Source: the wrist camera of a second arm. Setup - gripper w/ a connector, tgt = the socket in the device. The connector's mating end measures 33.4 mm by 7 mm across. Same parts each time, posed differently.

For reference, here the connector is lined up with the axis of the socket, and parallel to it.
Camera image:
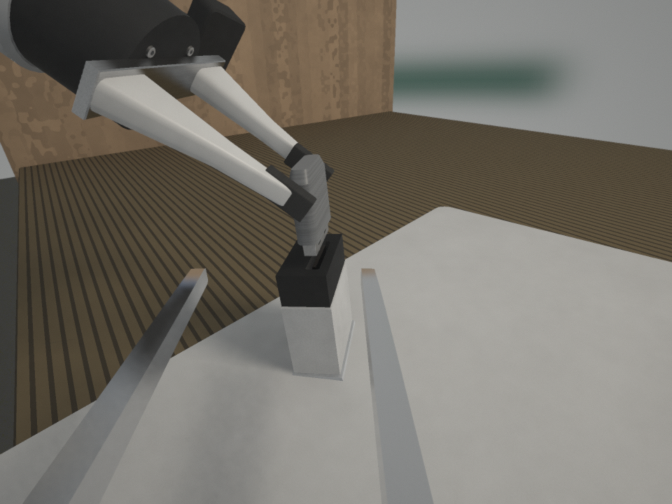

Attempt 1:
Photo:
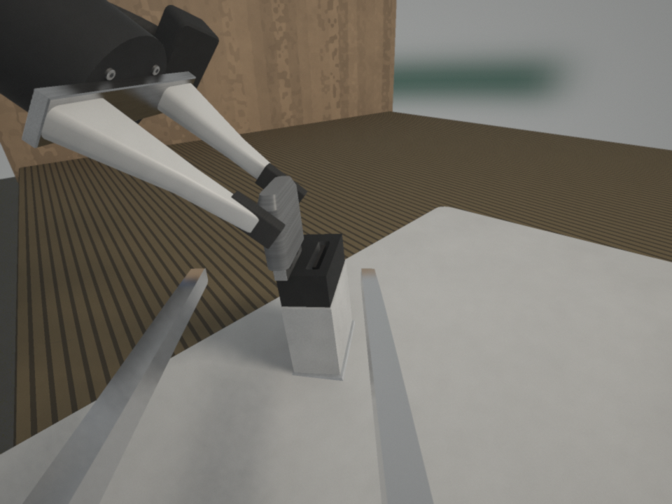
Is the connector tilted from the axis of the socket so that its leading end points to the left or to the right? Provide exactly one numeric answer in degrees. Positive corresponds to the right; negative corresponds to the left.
-0.8
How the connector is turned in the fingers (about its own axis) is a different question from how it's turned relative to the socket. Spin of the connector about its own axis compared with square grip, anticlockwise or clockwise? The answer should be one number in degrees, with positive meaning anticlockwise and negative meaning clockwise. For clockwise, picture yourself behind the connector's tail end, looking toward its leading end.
0.0
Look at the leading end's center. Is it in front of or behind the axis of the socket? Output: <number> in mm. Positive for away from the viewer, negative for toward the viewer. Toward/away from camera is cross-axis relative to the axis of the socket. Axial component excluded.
-7.3
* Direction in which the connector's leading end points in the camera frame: [0.09, 0.88, 0.46]

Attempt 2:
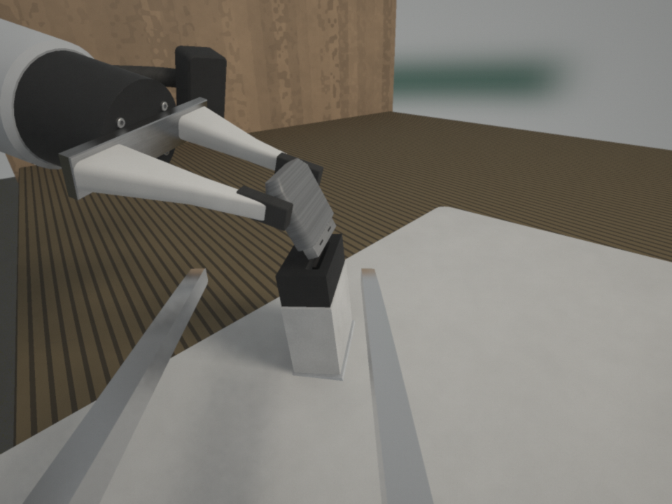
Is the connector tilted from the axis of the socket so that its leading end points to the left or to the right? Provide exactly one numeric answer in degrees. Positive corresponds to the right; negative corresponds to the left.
20.5
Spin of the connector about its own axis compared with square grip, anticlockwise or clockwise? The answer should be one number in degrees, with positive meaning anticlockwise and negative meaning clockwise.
0.0
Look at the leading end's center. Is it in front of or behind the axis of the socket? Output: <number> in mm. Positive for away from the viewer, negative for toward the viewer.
-0.7
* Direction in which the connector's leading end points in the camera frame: [0.45, 0.80, 0.40]

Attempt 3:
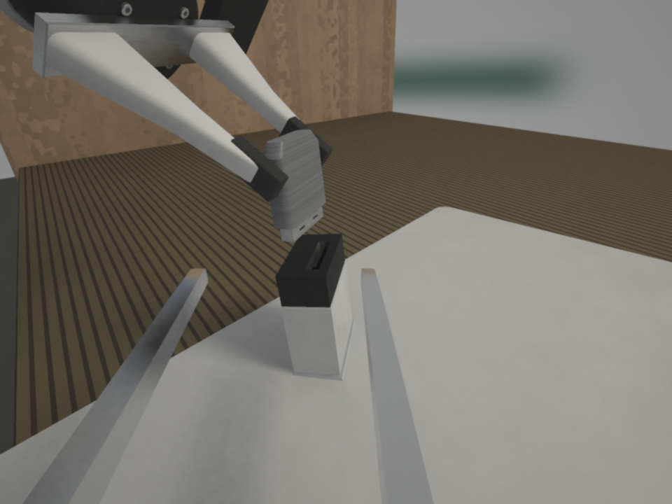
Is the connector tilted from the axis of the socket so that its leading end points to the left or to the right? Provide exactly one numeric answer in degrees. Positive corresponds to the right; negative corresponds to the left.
-0.2
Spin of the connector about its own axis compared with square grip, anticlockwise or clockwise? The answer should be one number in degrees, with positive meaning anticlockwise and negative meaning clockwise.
0.0
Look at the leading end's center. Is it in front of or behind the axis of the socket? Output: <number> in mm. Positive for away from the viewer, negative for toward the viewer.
-15.6
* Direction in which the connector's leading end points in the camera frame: [0.10, 0.89, 0.44]

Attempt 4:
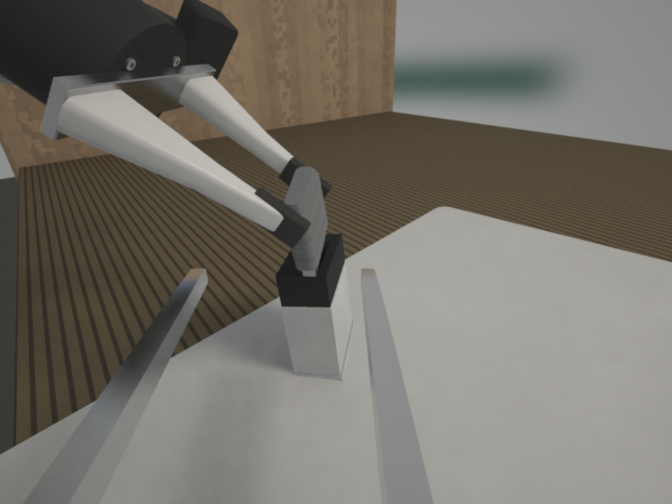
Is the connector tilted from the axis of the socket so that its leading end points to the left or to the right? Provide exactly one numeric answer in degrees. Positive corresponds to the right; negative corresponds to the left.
3.3
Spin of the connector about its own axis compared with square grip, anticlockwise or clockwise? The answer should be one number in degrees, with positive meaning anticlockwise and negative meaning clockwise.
0.2
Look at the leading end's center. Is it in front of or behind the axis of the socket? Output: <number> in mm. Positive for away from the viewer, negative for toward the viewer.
-8.7
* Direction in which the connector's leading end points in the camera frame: [0.12, 0.71, 0.70]

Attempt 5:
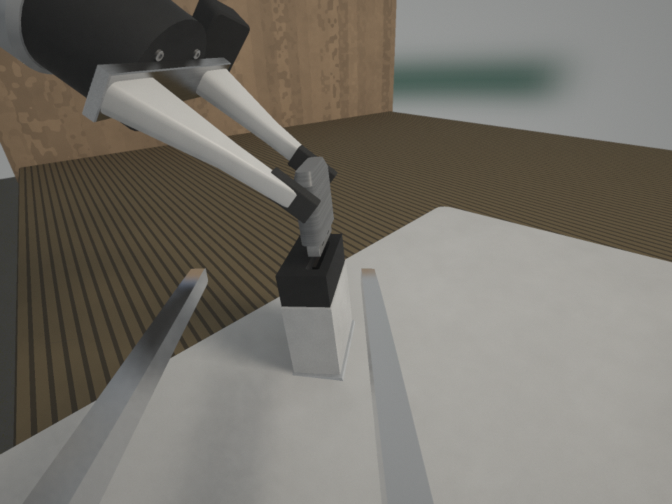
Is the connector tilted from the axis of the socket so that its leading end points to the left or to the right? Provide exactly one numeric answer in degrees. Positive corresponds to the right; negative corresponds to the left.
0.0
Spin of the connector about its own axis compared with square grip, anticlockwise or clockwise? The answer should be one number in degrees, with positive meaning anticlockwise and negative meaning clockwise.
0.0
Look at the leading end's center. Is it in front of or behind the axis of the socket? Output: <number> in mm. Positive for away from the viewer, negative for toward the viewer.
2.5
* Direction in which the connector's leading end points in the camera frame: [0.10, 0.88, 0.46]

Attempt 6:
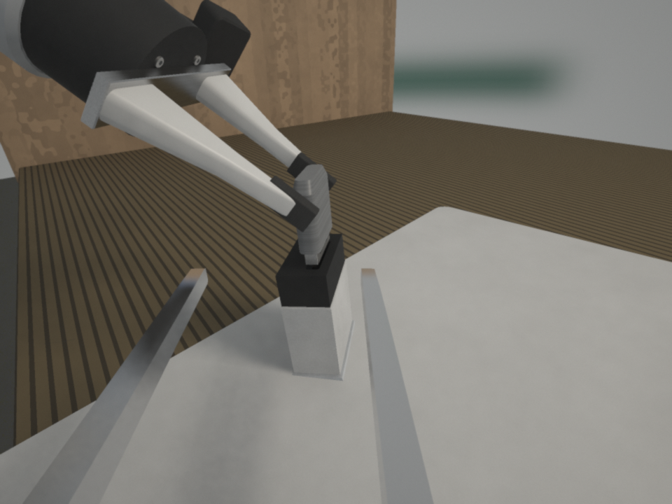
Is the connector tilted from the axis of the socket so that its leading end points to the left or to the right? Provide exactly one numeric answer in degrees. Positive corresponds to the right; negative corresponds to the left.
-1.3
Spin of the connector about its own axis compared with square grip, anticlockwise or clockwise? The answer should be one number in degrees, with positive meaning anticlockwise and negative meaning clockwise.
0.0
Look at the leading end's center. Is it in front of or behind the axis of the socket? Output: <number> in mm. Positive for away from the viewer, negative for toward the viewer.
0.0
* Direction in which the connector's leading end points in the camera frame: [0.08, 0.89, 0.45]
